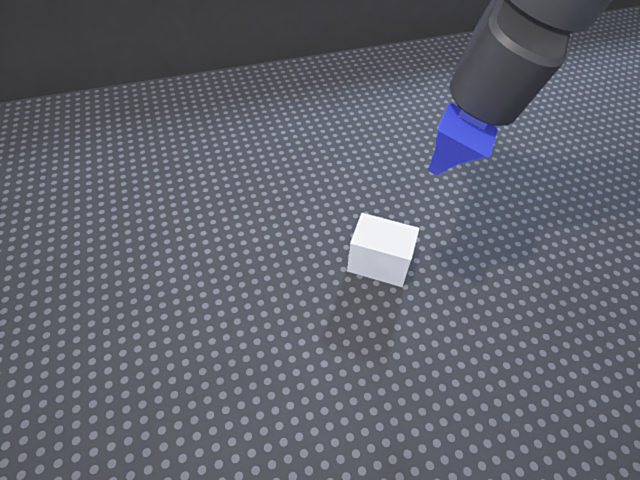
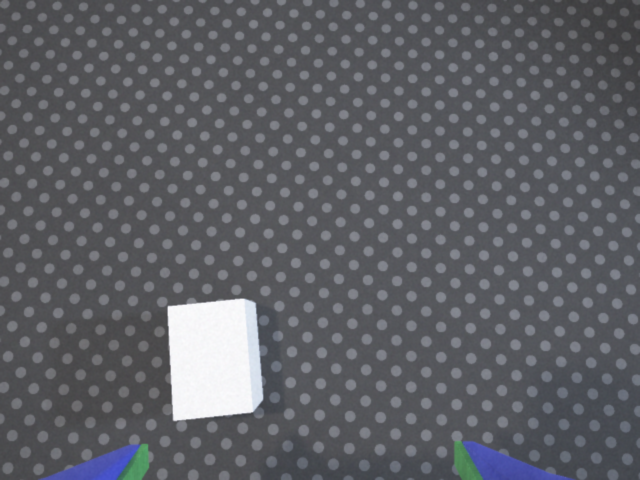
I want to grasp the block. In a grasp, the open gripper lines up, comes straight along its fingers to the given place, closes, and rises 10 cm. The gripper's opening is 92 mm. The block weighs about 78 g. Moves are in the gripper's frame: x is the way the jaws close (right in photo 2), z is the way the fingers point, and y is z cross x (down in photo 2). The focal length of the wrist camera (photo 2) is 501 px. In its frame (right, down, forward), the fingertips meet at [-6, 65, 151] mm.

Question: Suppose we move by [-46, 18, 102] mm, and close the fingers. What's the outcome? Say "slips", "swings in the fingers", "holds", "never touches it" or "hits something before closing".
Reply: holds

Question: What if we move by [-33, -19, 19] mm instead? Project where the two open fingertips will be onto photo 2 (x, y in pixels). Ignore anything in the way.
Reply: [67, 372] and [341, 370]

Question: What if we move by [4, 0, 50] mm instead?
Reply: [200, 390] and [429, 388]
